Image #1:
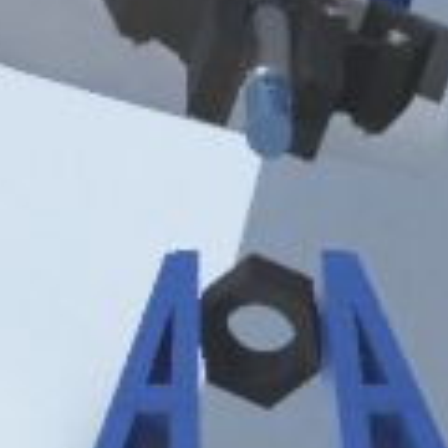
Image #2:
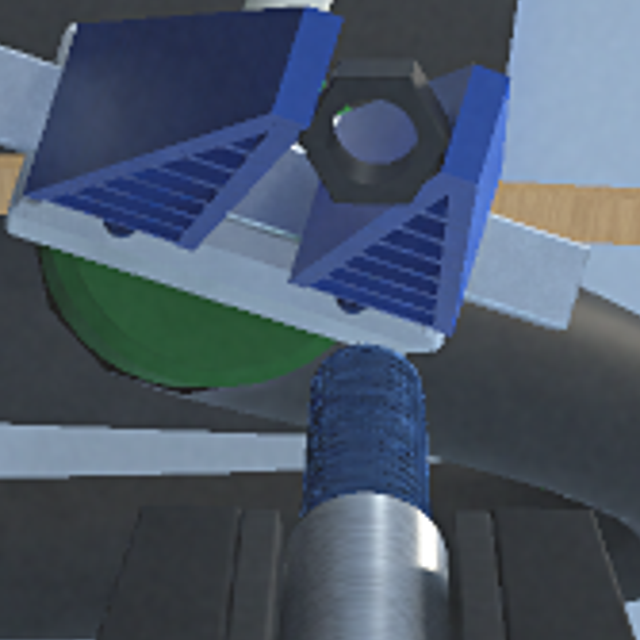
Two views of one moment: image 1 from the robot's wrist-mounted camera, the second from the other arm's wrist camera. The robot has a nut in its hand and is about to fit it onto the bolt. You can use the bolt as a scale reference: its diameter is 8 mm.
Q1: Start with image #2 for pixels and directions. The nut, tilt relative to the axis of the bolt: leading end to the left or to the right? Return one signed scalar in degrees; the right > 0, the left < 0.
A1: -4
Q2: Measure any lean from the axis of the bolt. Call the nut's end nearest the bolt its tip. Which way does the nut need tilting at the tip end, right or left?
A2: Right
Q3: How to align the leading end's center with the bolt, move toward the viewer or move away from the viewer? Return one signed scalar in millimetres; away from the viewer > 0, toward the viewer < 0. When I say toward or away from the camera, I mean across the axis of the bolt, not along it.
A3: -1.3
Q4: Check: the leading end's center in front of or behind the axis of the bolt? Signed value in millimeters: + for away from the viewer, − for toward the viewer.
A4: +1.3
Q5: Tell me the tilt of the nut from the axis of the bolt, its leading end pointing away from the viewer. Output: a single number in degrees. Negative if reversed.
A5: -2
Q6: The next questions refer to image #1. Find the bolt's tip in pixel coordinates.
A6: (269, 135)
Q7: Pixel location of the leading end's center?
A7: (262, 314)
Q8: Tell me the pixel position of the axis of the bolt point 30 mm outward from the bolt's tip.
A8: (269, 209)
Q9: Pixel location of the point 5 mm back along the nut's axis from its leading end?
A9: (259, 335)
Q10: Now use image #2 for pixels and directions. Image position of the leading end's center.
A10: (372, 142)
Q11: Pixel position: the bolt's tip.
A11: (366, 393)
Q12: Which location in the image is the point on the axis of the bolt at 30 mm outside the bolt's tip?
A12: (367, 233)
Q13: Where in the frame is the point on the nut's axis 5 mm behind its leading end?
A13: (376, 127)
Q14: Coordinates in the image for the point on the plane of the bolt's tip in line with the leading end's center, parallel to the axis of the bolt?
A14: (372, 409)
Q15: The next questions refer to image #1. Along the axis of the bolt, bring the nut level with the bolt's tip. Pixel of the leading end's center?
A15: (263, 141)
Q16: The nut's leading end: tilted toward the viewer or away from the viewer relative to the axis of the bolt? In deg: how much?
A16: 0 degrees
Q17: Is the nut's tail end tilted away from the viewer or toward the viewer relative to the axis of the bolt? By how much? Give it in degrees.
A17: 0 degrees
